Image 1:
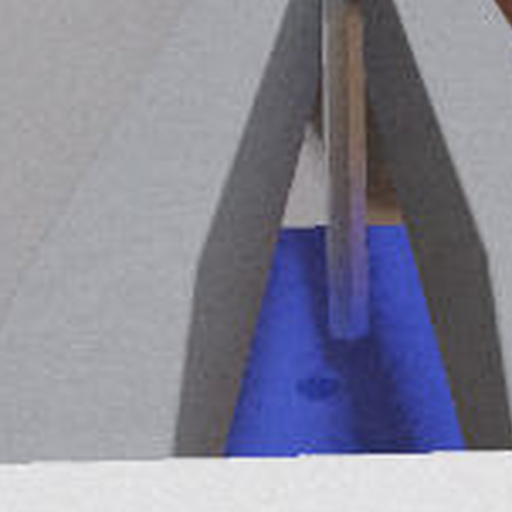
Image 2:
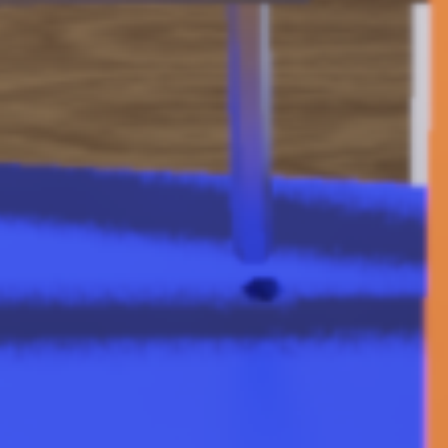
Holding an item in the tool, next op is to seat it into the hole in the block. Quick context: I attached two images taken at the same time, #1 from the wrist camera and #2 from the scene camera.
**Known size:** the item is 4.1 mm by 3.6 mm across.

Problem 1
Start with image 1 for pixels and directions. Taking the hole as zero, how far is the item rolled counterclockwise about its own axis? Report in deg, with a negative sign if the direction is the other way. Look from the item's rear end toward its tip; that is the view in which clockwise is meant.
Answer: 12
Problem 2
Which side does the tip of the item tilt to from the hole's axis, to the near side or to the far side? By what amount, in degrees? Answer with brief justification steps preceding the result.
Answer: Tip at [348, 332]
30 mm back along its center line: [343, 50]
If it were straight, that would be at [346, 55]
The difference has a component of 6.0 px to the far side
At about 4.24 px/mm, that's 6.0 / 4.24 = 1.4 mm
Its rear end leans asin(1.4 / 30) = 3° that way, so its tip points to the near side
=> 3 degrees to the near side
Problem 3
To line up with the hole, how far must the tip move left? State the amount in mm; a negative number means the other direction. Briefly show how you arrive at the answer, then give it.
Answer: Tip at [348, 332], hole at [316, 387]
Gap along the axis ≈ 6.4 mm
Pushed straight in, it lands at [349, 387]
Its miss has a component of 32.4 px right
Scale that way ≈ 9.9 px/mm
Offset = 32.4 / 9.9 = 3.3 mm
=> 3.3
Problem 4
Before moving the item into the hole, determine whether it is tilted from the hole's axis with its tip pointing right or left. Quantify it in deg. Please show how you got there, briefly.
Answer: Tip at [348, 332]
30 mm back along its center line: [343, 50]
If it were straight, that would be at [346, 55]
The difference has a component of 3.5 px left
At about 10.44 px/mm, that's 3.5 / 10.44 = 0.3 mm
Its rear end leans asin(0.3 / 30) = 1° that way, so its tip points right
=> 1 degree right
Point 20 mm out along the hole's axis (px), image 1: [314, 209]
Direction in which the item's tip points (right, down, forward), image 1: [0.00, 0.96, 0.29]
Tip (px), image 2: [252, 256]
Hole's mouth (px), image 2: [262, 288]
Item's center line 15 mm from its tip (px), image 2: [250, 132]
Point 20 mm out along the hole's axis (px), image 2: [250, 126]
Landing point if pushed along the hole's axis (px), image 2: [256, 307]
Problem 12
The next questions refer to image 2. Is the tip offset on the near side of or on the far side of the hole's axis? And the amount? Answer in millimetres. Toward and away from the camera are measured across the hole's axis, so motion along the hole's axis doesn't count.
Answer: 3.2 mm to the near side
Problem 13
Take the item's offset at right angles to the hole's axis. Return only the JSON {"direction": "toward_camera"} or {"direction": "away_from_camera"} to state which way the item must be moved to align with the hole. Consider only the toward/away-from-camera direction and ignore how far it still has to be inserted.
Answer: {"direction": "away_from_camera"}
